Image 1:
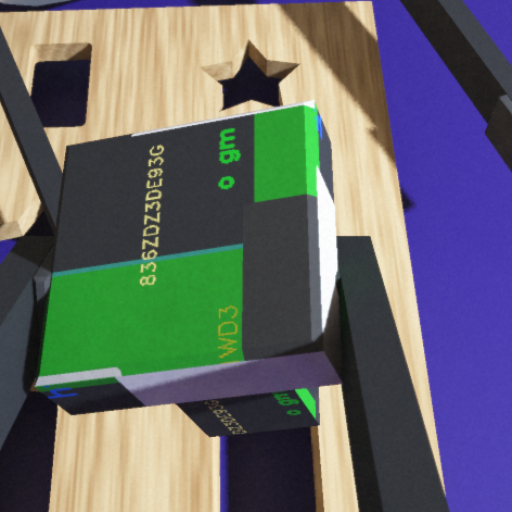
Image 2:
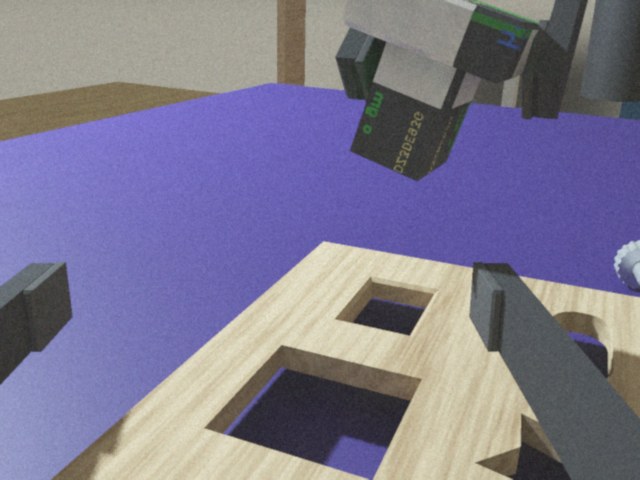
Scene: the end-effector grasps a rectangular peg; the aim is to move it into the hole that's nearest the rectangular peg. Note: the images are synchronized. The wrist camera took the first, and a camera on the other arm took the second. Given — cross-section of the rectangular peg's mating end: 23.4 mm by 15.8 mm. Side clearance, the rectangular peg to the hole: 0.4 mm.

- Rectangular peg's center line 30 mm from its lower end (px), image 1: (191, 252)
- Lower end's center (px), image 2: (400, 156)
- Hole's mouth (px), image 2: (389, 303)
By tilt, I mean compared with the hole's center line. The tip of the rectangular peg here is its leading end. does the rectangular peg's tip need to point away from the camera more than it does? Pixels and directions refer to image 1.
no
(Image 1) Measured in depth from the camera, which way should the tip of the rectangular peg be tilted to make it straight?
Toward the camera
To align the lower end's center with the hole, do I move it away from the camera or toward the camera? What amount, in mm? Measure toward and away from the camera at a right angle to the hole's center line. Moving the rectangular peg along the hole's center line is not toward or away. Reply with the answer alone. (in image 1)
0 mm
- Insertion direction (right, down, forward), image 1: [0.00, 0.58, 0.81]
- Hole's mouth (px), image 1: (266, 448)
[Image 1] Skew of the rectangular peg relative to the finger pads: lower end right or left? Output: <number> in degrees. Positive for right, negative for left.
16
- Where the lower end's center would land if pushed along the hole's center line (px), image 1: (265, 448)
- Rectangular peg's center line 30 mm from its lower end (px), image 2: (452, 21)
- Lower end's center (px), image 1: (263, 352)
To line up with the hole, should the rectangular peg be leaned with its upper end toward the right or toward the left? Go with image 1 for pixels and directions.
Its upper end should be leaned toward the right.
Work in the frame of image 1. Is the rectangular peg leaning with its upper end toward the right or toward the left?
Its upper end is leaning toward the left.
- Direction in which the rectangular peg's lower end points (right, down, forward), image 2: [-0.29, 0.86, 0.42]
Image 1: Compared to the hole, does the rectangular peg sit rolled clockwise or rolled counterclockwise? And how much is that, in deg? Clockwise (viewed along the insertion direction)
Clockwise, 3°
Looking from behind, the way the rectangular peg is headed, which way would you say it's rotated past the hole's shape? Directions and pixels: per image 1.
Clockwise.
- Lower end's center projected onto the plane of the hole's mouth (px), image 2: (390, 303)
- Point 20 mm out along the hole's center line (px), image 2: (395, 226)
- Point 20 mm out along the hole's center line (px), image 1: (265, 400)
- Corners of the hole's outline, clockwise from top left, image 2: (372, 278), (435, 290), (409, 333), (339, 318)
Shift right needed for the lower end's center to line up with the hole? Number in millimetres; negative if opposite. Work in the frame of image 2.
0
